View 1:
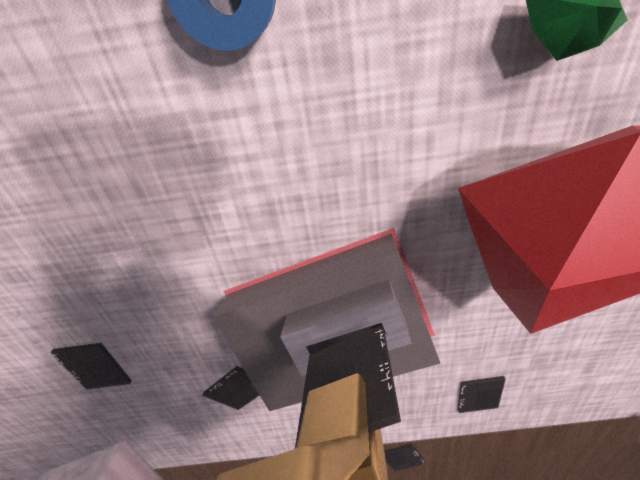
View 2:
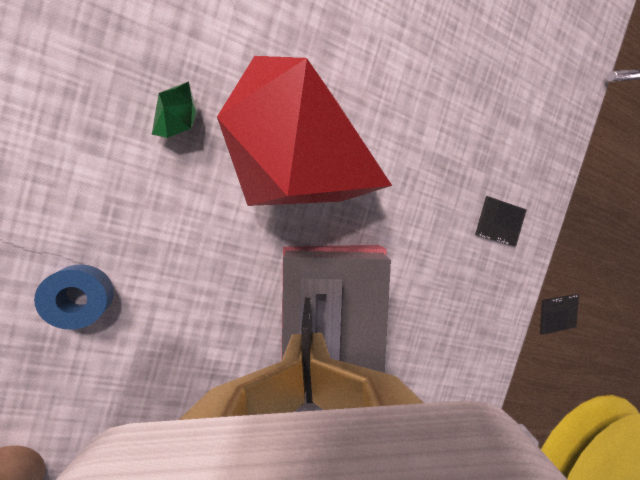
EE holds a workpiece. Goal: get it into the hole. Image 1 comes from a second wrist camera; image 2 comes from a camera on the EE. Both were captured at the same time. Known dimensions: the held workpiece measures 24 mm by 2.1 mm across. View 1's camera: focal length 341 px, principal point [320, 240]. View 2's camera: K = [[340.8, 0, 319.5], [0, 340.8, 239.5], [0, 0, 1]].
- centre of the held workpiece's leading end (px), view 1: [346, 343]
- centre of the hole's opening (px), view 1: [345, 340]
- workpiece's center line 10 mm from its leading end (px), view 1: [346, 365]
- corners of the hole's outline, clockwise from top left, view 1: [305, 346], [381, 322], [386, 333], [311, 356]
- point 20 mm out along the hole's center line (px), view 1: [344, 386]
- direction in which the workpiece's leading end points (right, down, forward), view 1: [0.07, -0.33, 0.94]
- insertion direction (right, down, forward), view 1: [0.07, -0.34, 0.94]
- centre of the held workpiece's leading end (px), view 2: [309, 326]
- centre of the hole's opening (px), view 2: [320, 324]
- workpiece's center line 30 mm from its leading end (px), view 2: [307, 363]
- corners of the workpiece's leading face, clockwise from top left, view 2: [305, 297], [310, 297], [314, 355], [309, 355]
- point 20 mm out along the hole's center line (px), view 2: [321, 345]
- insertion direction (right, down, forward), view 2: [-0.02, -0.13, 0.99]
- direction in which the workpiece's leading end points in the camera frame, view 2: [-0.01, -0.12, 0.99]
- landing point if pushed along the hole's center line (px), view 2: [310, 319]
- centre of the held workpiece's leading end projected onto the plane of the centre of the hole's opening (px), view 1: [346, 327]

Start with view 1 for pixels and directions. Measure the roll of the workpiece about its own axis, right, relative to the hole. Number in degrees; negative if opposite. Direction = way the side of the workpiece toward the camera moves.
-5

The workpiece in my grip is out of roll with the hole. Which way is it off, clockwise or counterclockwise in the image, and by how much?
Counterclockwise, by 5°.

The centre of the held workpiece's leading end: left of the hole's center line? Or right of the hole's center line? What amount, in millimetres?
right, 0.2 mm

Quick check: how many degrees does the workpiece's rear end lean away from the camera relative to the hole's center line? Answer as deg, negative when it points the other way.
-1

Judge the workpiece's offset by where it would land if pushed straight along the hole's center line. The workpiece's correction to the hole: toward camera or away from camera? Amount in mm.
Away from camera, 4.8 mm.

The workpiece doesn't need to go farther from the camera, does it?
Yes, it does.
